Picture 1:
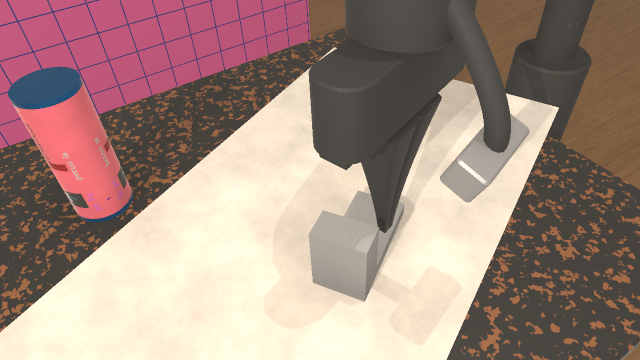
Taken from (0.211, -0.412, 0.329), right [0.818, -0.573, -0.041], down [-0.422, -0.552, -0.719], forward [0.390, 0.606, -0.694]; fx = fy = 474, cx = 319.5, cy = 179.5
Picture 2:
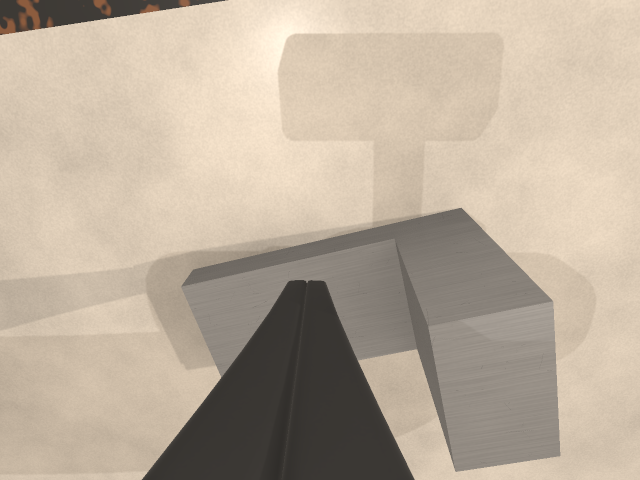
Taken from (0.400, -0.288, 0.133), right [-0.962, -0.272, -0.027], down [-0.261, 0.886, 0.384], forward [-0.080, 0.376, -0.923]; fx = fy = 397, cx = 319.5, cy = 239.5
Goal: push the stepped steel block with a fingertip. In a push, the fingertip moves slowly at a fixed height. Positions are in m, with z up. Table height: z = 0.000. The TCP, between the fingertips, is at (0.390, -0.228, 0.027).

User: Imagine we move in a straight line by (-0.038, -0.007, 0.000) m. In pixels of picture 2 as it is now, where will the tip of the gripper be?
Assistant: (432, 300)

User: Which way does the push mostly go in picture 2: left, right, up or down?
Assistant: right

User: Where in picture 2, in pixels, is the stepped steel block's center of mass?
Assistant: (390, 314)

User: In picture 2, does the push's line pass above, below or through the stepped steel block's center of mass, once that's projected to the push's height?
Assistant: Above it

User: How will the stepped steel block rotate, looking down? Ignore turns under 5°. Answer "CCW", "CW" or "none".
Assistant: CW
